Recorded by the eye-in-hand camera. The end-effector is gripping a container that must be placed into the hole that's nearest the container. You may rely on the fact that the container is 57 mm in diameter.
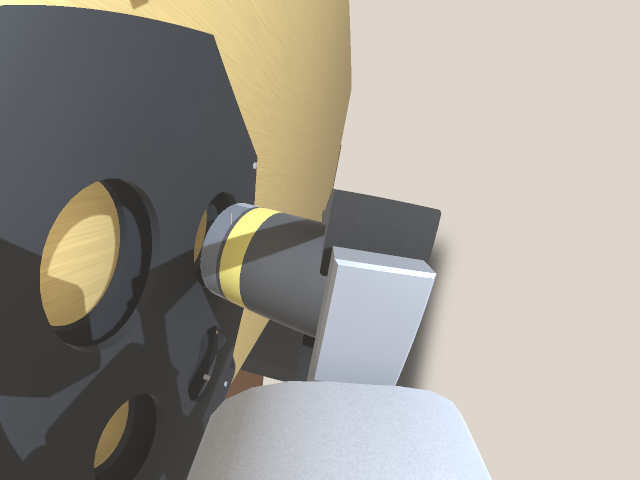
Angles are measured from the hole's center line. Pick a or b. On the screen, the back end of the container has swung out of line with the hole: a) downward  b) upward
a
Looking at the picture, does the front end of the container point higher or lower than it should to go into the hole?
higher
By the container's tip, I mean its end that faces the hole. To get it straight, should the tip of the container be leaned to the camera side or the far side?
Lean it 16° to the camera side.
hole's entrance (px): [218, 240]
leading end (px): [232, 249]
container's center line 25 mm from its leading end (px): [266, 261]
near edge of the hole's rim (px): [196, 234]
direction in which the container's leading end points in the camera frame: [-0.90, -0.25, 0.34]
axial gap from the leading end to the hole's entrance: 0.92 cm
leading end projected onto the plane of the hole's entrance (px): [218, 246]
